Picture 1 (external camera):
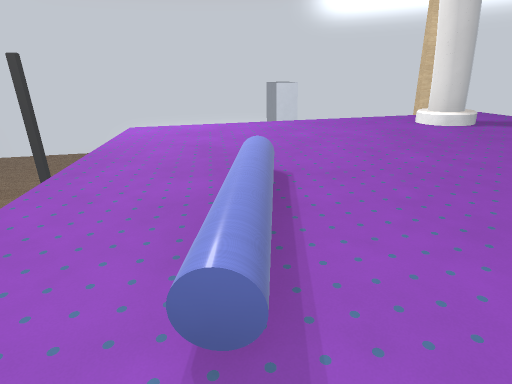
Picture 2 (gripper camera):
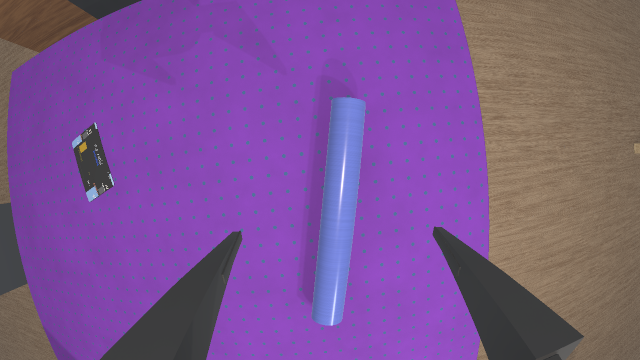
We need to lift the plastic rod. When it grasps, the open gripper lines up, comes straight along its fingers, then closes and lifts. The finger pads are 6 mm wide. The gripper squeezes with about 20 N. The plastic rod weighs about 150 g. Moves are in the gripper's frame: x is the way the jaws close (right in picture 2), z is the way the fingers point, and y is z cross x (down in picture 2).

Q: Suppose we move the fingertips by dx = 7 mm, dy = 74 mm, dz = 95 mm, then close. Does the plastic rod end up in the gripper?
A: Yes.

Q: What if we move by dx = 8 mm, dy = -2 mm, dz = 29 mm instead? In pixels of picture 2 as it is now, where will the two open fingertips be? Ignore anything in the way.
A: (264, 205) and (428, 201)

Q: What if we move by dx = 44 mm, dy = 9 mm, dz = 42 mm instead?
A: (324, 211) and (465, 206)

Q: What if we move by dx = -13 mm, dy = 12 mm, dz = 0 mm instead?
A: (223, 252) and (407, 250)

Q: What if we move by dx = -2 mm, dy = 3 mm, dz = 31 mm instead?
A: (250, 210) and (412, 208)

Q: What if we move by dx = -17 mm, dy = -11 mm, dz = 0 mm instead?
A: (207, 216) and (406, 214)

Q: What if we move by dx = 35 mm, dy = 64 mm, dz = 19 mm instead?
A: (312, 295) and (450, 285)

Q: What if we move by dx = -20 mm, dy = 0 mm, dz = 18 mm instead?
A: (217, 217) and (391, 215)

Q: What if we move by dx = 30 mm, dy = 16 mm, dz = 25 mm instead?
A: (302, 233) and (456, 227)
